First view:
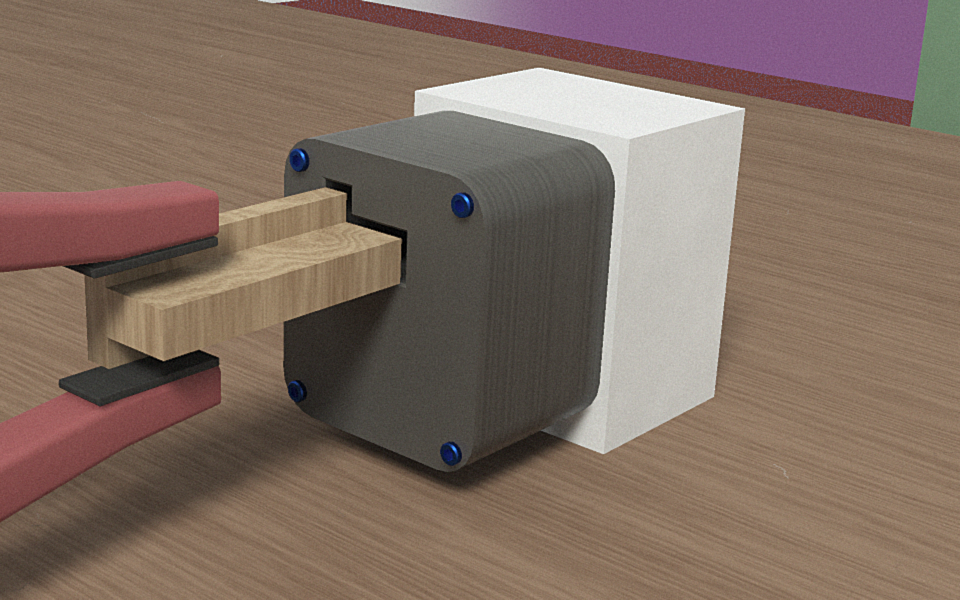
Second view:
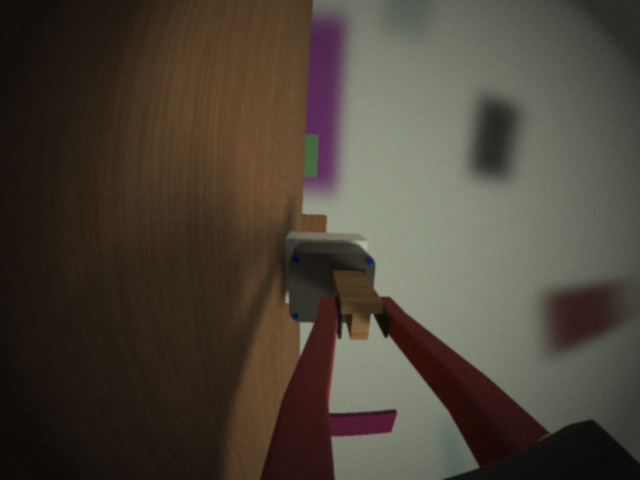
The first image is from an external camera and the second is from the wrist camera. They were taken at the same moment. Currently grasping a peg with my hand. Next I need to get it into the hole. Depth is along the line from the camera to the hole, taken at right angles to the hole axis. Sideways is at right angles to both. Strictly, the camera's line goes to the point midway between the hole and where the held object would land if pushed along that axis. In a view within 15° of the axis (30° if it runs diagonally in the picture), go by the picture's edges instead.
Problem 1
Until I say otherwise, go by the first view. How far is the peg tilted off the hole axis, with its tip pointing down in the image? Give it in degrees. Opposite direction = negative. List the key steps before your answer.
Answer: Tip at x=361, y=249
50 mm back along its center line: x=182, y=302
If it were straight, that would be at x=182, y=301
The difference has a component of 0.9 px down in the image
At about 5.17 px/mm, that's 0.9 / 5.17 = 0.2 mm
Its back end leans asin(0.2 / 50) = 0° that way
So: 0

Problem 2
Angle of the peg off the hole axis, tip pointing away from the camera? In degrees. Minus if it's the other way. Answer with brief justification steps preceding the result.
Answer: Tip at x=361, y=249
50 mm back along its center line: x=182, y=302
If it were straight, that would be at x=182, y=301
The difference has a component of 0.3 px away from the camera
At about 3.14 px/mm, that's 0.3 / 3.14 = 0.1 mm
Its back end leans asin(0.1 / 50) = 0° that way
So: 0

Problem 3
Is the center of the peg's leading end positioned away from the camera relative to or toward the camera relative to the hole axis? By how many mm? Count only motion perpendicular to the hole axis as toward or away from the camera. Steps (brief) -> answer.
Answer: The first view: tip at x=361, y=249, hole at x=362, y=245
The second view: tip at x=346, y=284, hole at x=347, y=284
Let g be the gap along the axis, d the offset away from the first view's camera, and s the offset downward in the first view
s ≈ 0.6 mm
In the first view it looks 0.4 mm out along the axis: 0.72 g + 0.69 d = 0.4
In the second view it looks -0.3 mm out along the axis: 0.35 g - 0.94 d + 0.01 s = -0.3
Solving: g = 0.2 mm, d = 0.4 mm
So: away, 0.4 mm
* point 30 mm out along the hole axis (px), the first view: x=260, y=275
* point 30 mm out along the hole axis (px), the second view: x=353, y=299
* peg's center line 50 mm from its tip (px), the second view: x=357, y=311
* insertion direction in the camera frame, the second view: [-0.03, -0.16, 0.99]
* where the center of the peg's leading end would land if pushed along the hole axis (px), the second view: x=346, y=284
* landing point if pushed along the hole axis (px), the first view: x=362, y=248
